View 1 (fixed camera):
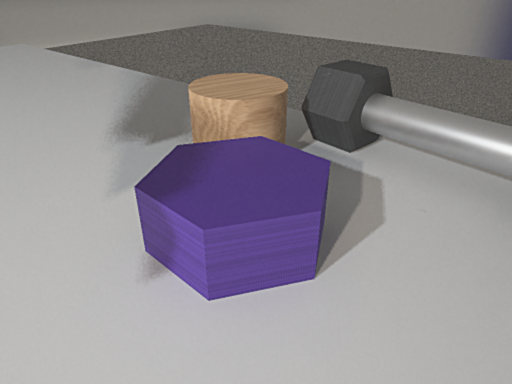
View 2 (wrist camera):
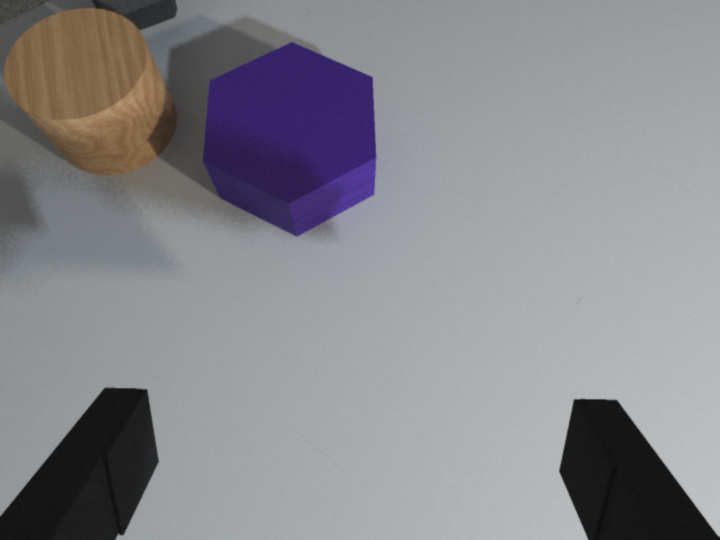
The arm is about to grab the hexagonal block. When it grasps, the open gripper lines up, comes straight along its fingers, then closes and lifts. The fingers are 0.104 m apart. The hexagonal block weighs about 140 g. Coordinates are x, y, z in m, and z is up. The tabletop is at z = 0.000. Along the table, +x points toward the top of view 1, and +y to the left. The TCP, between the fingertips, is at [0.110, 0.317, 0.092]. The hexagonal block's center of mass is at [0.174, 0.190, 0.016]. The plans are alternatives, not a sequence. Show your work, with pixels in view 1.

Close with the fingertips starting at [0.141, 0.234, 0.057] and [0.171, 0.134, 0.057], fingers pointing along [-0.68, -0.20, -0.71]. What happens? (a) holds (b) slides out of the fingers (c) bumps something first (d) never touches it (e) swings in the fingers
Open fingertips: [97, 151] and [381, 119]
Their height above the table: 0.057 m
Way in: clear.
Between the pads: nothing. They close 0.023 m to the side of it.
Answer: d

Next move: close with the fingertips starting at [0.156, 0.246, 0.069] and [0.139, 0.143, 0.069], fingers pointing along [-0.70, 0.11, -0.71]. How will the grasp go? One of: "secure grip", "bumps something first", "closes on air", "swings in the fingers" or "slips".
Open fingertips: [69, 101] and [386, 118]
Their height above the table: 0.069 m
Way in: clear.
Between the pads: nothing. They close 0.040 m to the side of it.
Answer: closes on air
